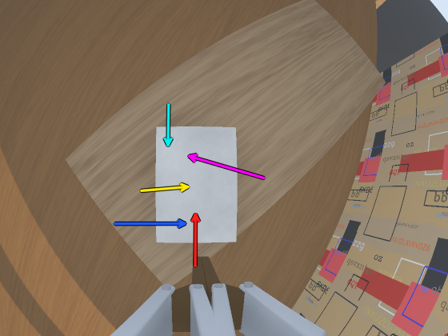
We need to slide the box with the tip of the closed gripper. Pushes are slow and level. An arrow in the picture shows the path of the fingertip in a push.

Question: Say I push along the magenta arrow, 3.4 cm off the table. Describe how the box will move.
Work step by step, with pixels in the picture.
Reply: The push goes from (263, 178) to (189, 156).
In the picture, it goes mostly left.
The center of mass is at (195, 184).
The push's line passes above the center of mass.
Pushing left, above the center of mass, turns it counterclockwise.
Answer: It slides, and turns counterclockwise by about 30° (seen from above).
